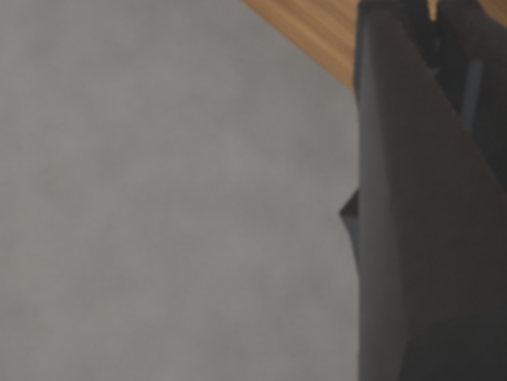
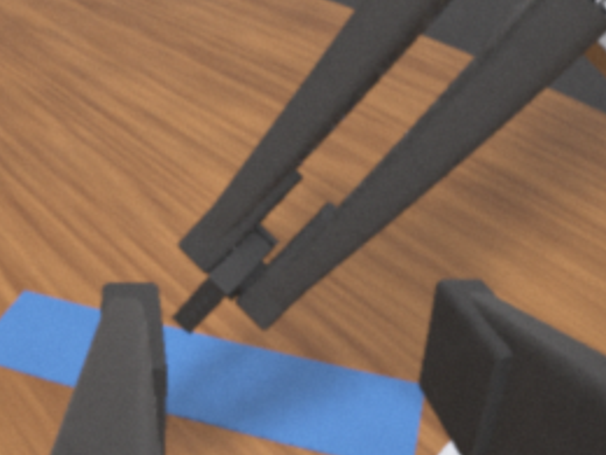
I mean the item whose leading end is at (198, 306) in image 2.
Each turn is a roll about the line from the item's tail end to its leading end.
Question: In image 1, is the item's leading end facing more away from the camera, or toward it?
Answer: away

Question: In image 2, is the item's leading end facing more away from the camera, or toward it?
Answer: toward

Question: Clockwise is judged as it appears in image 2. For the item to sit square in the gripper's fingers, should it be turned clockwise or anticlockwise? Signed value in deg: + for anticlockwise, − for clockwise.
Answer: -1
